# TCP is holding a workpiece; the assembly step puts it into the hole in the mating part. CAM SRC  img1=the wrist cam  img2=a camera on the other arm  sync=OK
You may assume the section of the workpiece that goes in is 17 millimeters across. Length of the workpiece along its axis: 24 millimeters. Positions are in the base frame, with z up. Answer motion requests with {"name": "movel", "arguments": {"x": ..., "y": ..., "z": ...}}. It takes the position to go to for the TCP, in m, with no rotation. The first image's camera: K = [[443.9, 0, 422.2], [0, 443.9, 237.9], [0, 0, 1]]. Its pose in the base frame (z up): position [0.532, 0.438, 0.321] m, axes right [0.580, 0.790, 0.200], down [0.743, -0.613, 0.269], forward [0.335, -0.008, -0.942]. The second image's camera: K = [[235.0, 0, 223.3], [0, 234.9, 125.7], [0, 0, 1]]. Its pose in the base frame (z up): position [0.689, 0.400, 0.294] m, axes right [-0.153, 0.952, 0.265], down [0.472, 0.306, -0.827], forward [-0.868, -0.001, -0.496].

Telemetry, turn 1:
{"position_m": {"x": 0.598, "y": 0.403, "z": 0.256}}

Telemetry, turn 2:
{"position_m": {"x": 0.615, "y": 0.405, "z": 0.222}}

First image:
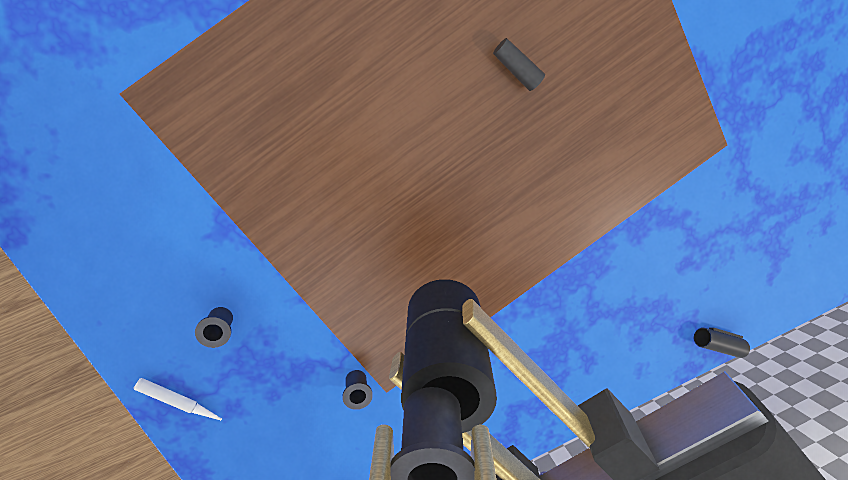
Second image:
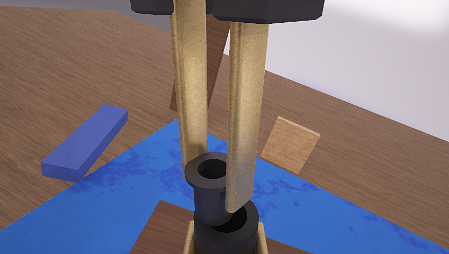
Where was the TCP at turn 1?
{"x": 0.598, "y": 0.403, "z": 0.256}
